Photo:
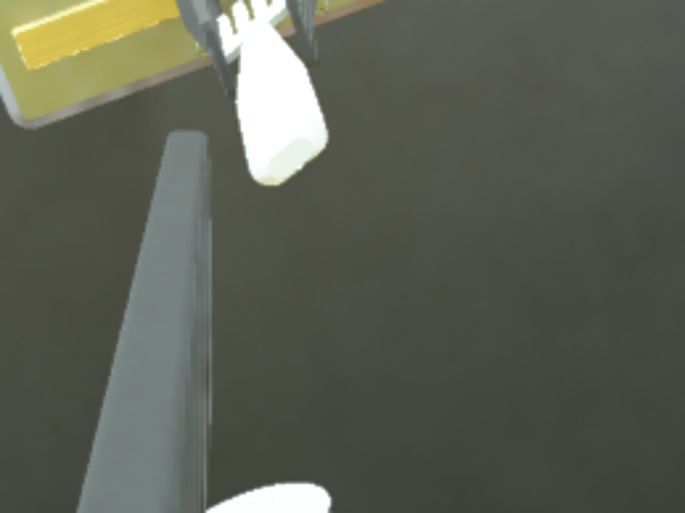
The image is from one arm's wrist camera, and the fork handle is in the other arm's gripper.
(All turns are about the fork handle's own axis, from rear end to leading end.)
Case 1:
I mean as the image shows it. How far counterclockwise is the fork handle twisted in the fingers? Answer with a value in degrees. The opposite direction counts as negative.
20.0

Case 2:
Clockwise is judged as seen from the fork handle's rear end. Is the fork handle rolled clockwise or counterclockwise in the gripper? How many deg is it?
20.0° clockwise

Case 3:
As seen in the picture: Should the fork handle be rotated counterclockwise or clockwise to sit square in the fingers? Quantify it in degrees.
20.0° clockwise
